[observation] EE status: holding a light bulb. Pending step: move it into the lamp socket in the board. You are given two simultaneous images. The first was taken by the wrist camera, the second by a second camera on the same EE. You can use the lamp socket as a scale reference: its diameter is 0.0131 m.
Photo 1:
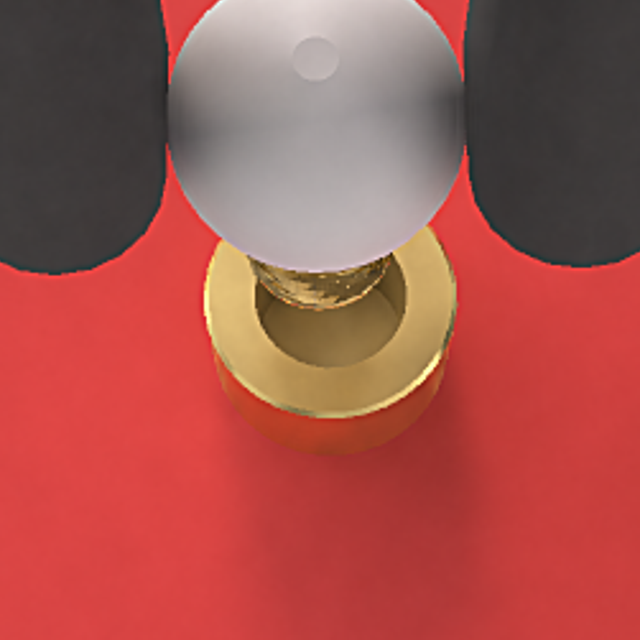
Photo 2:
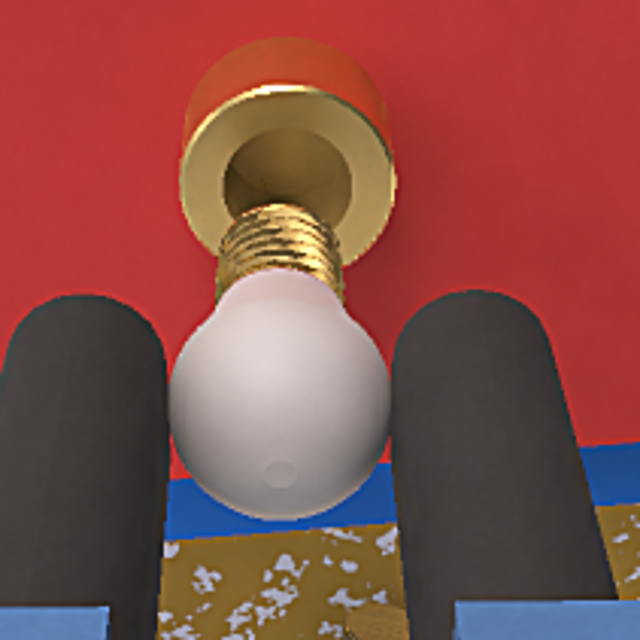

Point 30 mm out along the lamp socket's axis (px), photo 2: (290, 336)
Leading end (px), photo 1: (319, 239)
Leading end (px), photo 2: (279, 255)
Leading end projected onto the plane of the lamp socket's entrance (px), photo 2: (278, 191)
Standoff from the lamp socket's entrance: 14 mm
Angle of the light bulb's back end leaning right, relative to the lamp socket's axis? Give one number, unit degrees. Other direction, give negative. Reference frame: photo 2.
-0.1
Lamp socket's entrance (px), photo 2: (287, 188)
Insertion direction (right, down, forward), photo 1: [0.01, 0.27, 0.96]
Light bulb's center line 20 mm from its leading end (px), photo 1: (317, 146)
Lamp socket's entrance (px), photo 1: (330, 295)
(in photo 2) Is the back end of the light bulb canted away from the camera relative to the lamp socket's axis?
Yes
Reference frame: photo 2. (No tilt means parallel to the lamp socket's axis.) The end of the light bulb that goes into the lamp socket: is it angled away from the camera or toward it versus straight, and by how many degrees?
Toward the camera, 3.9°
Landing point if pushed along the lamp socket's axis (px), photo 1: (320, 299)
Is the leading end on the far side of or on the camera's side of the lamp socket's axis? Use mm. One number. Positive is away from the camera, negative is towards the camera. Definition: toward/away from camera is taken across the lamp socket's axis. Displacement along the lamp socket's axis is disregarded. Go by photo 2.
0
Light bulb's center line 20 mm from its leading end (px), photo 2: (280, 376)
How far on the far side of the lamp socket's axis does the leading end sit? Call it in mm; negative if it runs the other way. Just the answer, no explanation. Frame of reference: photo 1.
0
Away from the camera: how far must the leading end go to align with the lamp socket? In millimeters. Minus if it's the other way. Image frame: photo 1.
0
